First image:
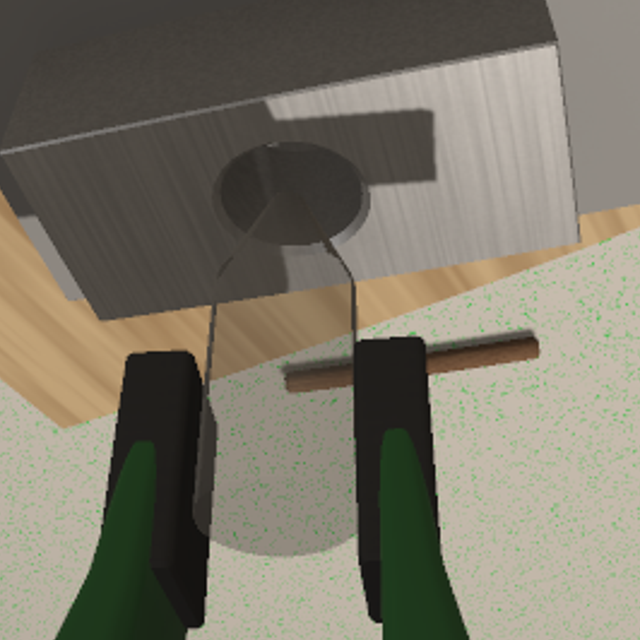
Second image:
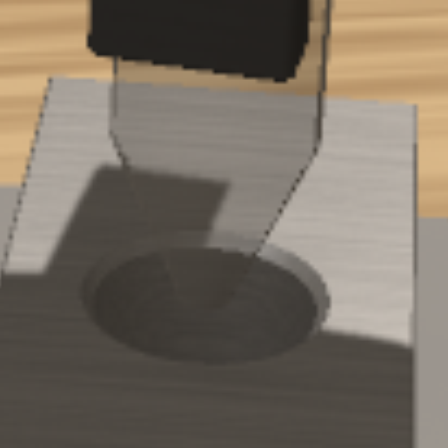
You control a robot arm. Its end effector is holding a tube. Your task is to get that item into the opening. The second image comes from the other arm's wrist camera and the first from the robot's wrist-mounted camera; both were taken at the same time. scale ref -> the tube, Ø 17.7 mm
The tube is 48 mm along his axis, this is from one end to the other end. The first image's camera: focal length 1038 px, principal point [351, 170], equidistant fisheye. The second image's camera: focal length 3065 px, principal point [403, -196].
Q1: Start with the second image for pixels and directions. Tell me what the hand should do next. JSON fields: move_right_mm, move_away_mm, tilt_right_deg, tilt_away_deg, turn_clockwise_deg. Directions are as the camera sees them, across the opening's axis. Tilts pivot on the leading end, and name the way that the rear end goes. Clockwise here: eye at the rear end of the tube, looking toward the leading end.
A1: {"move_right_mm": 0.1, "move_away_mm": 0.4, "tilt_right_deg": 0, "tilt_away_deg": 0, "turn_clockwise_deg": 0}

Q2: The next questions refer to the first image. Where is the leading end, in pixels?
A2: [288, 202]

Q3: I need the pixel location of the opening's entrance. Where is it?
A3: [291, 201]

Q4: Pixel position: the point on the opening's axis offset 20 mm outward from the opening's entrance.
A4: [287, 316]

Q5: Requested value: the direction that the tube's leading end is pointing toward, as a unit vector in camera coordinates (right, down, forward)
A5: [-0.02, -0.67, 0.74]

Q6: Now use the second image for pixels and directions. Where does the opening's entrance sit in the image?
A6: [205, 295]

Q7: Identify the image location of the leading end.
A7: [204, 296]

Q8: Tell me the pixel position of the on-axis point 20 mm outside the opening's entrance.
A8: [219, 88]

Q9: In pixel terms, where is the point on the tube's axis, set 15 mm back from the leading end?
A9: [214, 142]

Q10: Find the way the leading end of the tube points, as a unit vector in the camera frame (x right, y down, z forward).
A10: [-0.08, 0.92, 0.38]

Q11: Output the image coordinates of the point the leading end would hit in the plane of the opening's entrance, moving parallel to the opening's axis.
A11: [204, 297]

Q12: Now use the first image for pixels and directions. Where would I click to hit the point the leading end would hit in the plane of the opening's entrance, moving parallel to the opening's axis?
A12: [288, 202]

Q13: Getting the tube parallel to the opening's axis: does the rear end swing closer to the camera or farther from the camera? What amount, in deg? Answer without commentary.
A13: 0.0°
